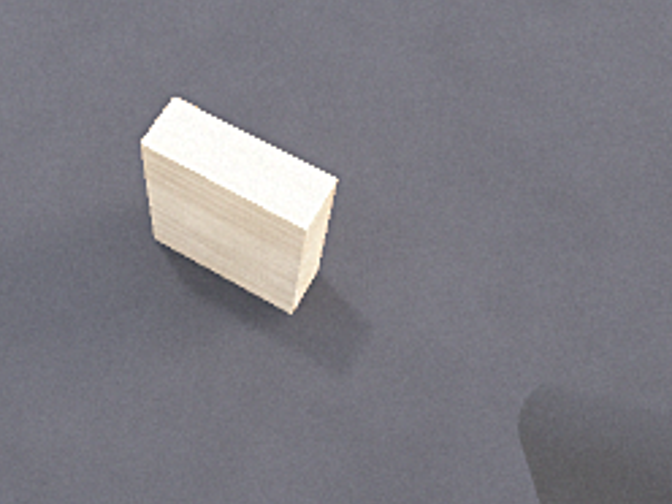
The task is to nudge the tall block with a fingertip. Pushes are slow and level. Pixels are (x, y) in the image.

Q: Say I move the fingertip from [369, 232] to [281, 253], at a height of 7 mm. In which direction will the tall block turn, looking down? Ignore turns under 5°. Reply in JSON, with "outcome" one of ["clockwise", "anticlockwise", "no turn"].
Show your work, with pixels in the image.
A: In the image, it goes mostly left.
The center of mass is at [236, 211]. Projected to the push's height, it's at [235, 245].
The push's line passes below the center of mass.
Pushing left, below the center of mass, turns it clockwise.
Answer: {"outcome": "clockwise"}
